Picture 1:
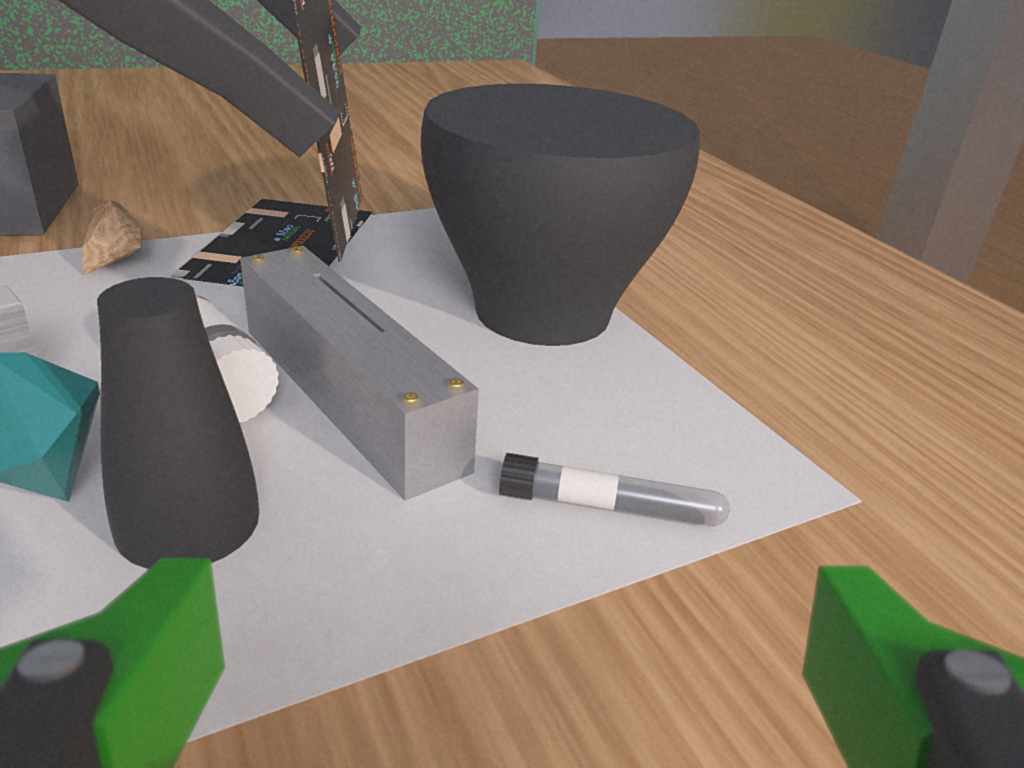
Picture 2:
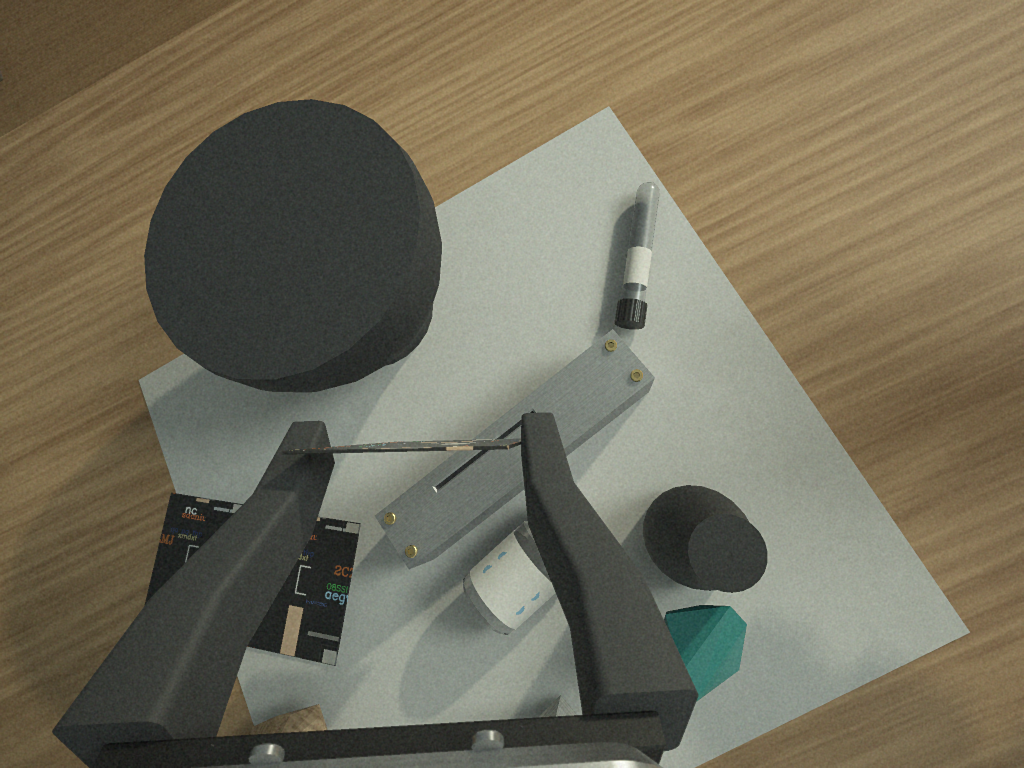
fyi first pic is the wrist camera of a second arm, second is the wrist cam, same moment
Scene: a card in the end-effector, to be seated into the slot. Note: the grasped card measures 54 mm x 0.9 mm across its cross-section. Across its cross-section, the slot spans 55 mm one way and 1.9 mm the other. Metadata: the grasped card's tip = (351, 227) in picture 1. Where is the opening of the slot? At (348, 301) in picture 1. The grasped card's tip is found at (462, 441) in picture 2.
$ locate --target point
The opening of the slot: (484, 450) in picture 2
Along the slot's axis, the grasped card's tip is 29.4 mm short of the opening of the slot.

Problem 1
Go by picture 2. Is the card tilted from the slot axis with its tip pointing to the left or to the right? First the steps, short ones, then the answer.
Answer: Tip at (462, 441)
50 mm back along its center line: (430, 445)
If it were straight, that would be at (419, 426)
The difference has a component of 11.5 px to the right
At about 3.2 px/mm, that's 11.5 / 3.2 = 3.6 mm
Its rear end leans asin(3.6 / 50) = 4° that way, so its tip points to the left
=> left

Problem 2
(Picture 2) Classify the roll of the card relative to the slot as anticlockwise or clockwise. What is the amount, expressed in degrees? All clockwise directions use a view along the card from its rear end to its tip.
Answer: clockwise, 36 degrees

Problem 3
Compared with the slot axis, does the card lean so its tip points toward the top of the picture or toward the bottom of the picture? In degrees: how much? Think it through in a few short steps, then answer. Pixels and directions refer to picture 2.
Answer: Tip at (462, 441)
50 mm back along its center line: (430, 445)
If it were straight, that would be at (419, 426)
The difference has a component of 18.3 px toward the bottom of the picture
At about 3.35 px/mm, that's 18.3 / 3.35 = 5.5 mm
Its rear end leans asin(5.5 / 50) = 6° that way, so its tip points toward the top of the picture
=> up, 6 degrees

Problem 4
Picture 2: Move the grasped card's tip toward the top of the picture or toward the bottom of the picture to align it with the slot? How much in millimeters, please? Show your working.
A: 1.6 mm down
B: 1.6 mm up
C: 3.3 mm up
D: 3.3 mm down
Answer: Tip at (462, 441), slot at (484, 450)
Gap along the axis ≈ 29.4 mm
Pushed straight in, it lands at (479, 446)
Its miss has a component of 3.7 px toward the top of the picture
Scale that way ≈ 2.27 px/mm
Offset = 3.7 / 2.27 = 1.6 mm
=> A
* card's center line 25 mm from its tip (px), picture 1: (340, 163)
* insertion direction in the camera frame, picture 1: [-0.07, 0.84, 0.53]
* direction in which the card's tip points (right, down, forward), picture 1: [0.04, 0.81, 0.59]
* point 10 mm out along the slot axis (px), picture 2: (479, 448)
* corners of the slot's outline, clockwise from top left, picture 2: (435, 486), (531, 411), (534, 414), (437, 489)
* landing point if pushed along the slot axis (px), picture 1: (354, 298)

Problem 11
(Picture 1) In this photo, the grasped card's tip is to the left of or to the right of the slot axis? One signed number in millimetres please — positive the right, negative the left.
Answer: 2.0

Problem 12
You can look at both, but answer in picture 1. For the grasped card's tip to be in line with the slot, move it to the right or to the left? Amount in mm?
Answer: left, 2.0 mm

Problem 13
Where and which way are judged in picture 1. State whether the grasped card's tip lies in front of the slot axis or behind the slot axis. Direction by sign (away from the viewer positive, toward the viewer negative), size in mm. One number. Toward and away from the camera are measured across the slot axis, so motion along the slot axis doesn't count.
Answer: 1.8

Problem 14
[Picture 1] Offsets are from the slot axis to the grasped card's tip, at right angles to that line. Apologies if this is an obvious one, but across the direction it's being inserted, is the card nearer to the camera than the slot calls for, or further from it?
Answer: further

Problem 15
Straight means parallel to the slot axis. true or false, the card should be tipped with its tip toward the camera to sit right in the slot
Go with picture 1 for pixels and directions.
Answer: true

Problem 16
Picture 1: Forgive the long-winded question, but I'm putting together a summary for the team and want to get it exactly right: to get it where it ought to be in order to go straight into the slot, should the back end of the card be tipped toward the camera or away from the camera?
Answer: Away

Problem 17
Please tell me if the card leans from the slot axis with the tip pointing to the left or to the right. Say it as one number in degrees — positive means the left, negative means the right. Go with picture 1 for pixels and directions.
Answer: -7

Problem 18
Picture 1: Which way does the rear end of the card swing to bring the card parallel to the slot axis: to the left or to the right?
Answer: right
